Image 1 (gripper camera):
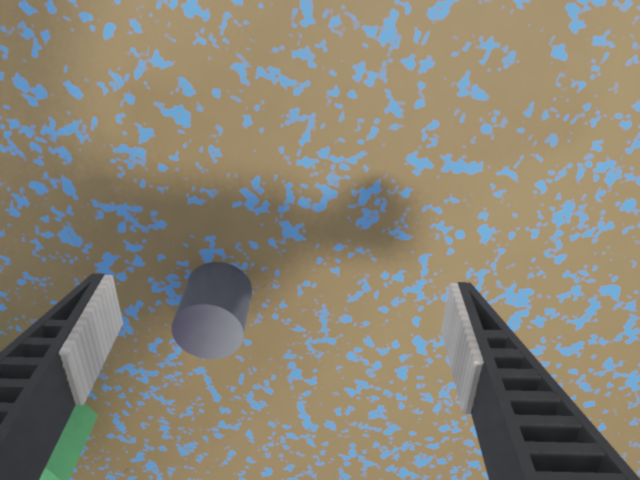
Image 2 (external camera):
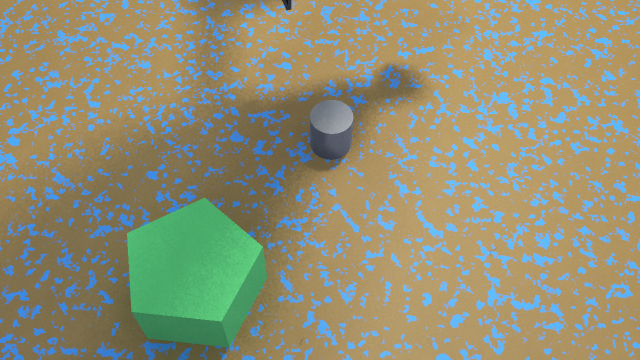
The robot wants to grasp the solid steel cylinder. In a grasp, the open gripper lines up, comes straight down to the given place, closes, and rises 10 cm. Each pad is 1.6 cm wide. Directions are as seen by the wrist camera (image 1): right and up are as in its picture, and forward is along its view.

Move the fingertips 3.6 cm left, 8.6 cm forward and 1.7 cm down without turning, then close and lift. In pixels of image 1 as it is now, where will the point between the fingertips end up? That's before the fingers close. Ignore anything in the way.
[211, 320]

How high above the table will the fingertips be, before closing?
1.9 cm

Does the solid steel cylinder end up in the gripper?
Yes.

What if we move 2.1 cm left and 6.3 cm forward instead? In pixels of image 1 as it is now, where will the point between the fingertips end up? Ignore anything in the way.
[238, 284]

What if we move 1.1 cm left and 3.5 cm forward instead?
[255, 290]

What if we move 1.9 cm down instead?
[281, 372]

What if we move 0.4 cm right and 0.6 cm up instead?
[295, 281]

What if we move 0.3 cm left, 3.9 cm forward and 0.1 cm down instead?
[280, 293]

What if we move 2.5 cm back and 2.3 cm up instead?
[273, 212]

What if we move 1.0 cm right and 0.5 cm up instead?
[320, 285]
